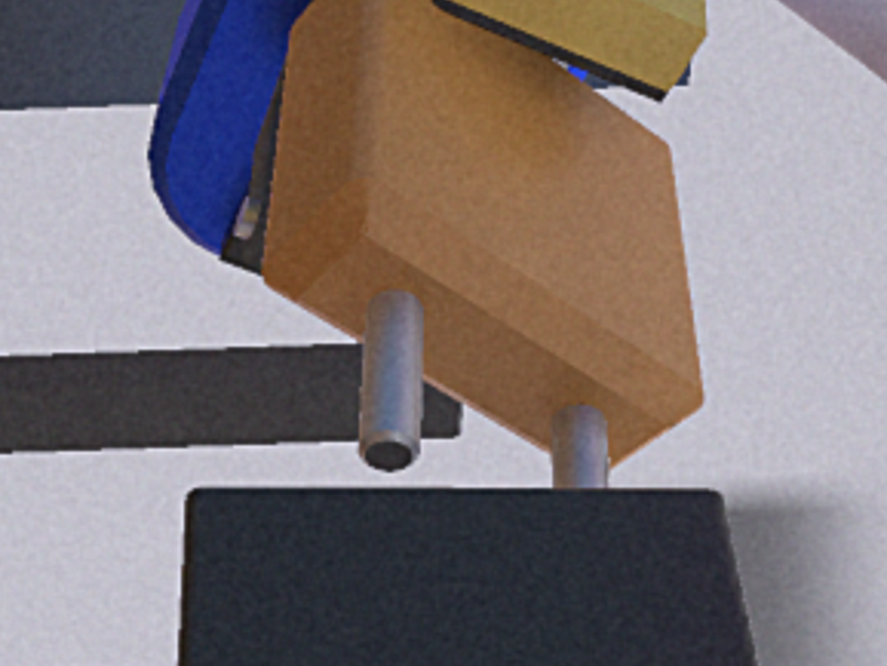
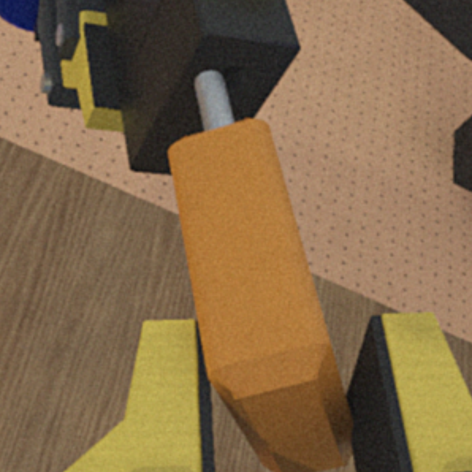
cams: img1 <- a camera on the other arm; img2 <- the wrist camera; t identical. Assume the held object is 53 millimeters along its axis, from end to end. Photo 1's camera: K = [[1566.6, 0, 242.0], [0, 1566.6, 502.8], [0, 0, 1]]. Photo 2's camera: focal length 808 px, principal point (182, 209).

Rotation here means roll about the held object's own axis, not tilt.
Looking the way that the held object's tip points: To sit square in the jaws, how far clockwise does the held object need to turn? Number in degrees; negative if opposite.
14.4
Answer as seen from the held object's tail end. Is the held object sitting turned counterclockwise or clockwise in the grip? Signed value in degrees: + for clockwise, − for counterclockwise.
-14.4
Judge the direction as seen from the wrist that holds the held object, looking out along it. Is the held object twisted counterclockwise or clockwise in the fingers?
counterclockwise
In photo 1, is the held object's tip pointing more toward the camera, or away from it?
toward
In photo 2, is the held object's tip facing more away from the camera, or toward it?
away
